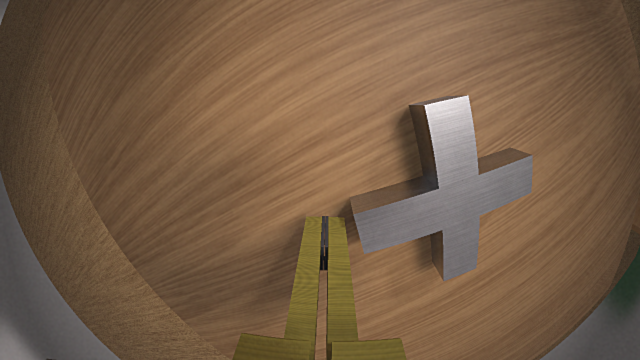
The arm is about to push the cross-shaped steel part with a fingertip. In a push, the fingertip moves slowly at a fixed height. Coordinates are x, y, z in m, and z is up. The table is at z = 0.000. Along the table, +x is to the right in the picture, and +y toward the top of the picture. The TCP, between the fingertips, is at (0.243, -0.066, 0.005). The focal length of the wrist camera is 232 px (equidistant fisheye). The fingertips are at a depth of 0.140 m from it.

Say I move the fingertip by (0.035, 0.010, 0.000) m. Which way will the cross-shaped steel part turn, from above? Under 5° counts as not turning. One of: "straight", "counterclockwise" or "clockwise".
straight
